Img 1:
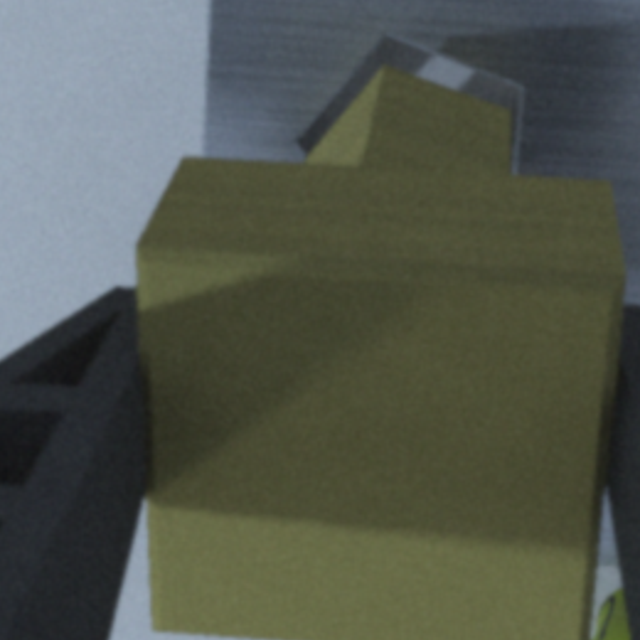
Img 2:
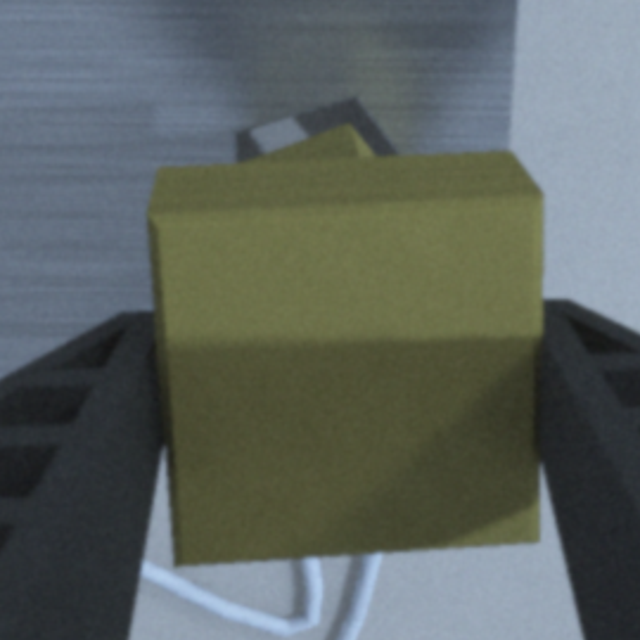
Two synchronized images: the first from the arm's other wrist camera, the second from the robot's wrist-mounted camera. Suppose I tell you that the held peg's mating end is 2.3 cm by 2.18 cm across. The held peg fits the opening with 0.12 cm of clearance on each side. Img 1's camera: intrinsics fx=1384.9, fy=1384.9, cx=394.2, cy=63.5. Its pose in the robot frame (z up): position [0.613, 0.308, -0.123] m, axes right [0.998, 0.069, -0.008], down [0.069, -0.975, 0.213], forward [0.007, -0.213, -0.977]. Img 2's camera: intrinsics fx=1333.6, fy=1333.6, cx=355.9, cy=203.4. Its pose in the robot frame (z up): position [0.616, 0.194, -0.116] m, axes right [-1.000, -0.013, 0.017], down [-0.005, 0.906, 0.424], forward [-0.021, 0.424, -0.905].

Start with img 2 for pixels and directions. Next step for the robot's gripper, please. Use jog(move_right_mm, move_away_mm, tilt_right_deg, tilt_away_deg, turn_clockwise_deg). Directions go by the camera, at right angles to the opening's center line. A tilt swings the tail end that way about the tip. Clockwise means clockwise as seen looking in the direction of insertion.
jog(0.0, -0.3, -3, 9, 2)
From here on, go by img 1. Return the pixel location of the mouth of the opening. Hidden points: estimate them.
(416, 151)
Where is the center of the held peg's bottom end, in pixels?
(416, 160)
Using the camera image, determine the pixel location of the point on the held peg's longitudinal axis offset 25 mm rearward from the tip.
(400, 273)
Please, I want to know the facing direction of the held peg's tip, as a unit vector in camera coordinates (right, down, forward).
[0.08, -0.35, 0.93]
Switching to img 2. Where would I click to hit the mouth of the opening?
(321, 192)
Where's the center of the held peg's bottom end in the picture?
(321, 210)
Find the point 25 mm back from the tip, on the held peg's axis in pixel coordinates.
(333, 277)
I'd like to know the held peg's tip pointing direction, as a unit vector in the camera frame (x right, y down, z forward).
[-0.08, -0.29, 0.96]
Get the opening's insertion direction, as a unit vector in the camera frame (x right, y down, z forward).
[-0.02, -0.42, 0.91]
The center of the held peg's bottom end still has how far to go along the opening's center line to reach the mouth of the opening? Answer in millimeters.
5 mm
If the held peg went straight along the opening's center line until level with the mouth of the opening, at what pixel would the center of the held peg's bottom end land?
(321, 195)
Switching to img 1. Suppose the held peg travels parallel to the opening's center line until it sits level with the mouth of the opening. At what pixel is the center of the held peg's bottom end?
(416, 149)
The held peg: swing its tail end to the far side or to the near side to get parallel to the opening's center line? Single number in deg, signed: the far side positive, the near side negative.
-8
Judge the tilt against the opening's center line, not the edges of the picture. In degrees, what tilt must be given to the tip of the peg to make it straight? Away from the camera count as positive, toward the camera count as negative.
+8°
